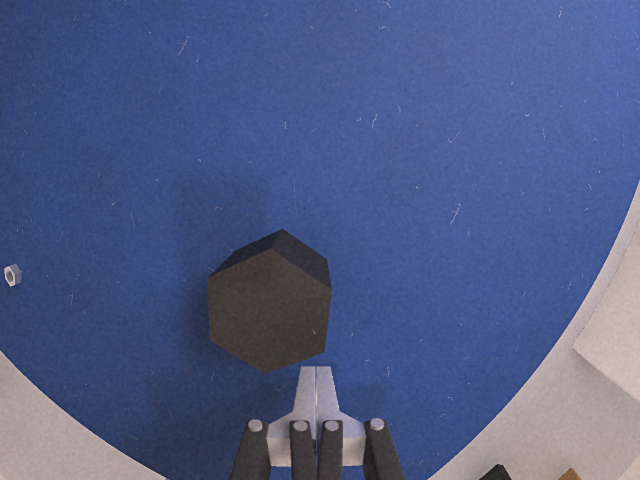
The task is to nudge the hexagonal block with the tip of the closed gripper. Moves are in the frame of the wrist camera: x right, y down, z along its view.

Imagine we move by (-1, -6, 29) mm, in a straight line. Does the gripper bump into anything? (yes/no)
yes

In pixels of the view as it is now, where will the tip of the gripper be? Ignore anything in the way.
(315, 348)

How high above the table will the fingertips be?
-11 mm

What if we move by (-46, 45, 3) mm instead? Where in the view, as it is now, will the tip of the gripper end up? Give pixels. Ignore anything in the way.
(228, 447)

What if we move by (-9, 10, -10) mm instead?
(294, 408)
